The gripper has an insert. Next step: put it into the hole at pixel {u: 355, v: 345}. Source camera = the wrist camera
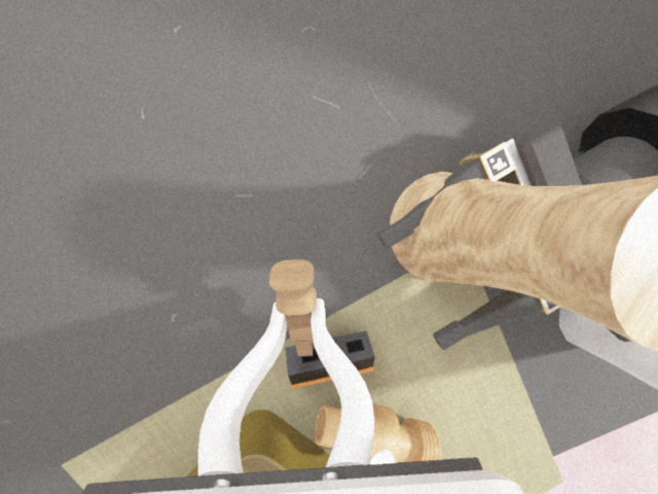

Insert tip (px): (305, 351)
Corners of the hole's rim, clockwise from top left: (345, 342), (361, 338), (364, 349), (348, 353)
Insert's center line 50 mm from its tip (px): (297, 308)
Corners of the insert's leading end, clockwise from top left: (299, 347), (312, 346), (312, 355), (298, 356)
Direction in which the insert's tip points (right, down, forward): [0.03, 0.73, 0.68]
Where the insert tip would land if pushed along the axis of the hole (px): (305, 351)
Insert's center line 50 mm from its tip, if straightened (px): (296, 312)
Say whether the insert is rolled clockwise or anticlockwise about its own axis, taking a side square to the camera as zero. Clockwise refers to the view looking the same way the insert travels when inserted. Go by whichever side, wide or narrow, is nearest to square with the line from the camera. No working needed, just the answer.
Clockwise
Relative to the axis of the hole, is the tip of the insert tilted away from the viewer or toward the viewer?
Toward
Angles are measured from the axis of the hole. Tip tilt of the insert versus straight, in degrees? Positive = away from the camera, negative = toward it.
-3°
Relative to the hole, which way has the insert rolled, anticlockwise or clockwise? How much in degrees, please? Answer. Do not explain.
Clockwise, 9°
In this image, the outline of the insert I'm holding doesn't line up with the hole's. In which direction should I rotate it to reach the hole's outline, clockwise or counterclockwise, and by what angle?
Counterclockwise, 9°.
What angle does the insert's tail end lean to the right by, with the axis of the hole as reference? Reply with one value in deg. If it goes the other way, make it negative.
1
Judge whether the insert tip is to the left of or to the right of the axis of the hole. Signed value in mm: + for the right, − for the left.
-35.0
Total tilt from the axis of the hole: 3°
